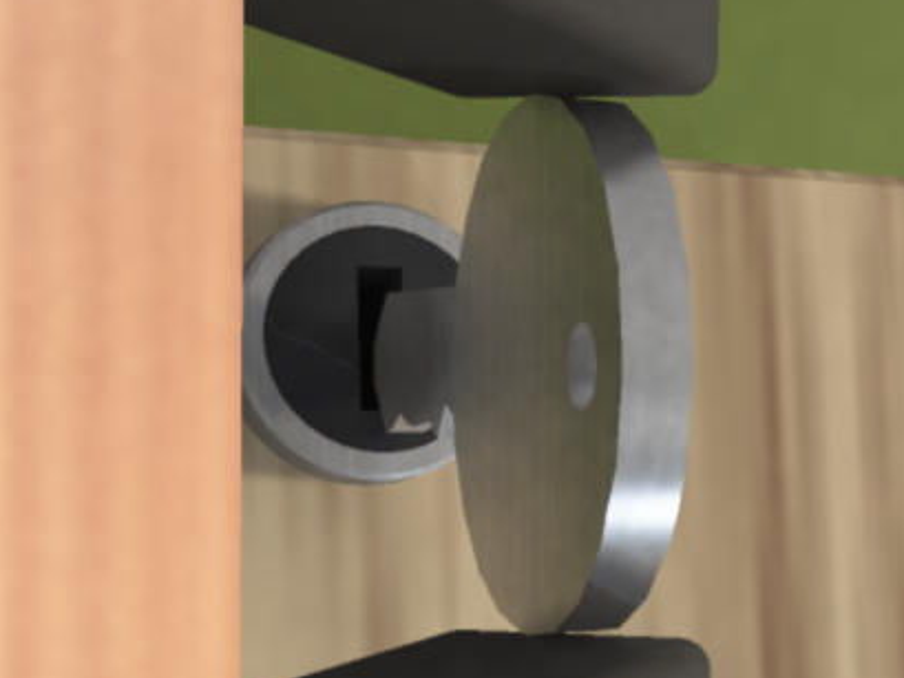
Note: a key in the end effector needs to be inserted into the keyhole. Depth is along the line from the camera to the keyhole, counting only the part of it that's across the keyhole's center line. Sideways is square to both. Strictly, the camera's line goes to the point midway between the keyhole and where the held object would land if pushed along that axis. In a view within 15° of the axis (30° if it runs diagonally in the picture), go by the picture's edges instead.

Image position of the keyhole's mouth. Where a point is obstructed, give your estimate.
(381, 338)

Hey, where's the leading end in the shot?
(392, 363)

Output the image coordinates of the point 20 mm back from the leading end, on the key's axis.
(484, 364)

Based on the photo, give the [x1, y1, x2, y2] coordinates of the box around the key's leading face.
[374, 342, 411, 384]

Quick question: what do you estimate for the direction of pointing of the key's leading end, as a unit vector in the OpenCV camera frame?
[-0.50, -0.03, 0.87]

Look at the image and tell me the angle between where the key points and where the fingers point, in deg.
39.2

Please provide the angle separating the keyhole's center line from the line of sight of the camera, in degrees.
18.0

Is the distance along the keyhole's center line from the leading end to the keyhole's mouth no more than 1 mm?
yes

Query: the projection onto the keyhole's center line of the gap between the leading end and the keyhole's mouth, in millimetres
0.4

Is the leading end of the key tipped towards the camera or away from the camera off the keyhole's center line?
away

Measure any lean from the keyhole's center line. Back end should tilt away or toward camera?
away

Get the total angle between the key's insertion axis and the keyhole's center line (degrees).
8.0
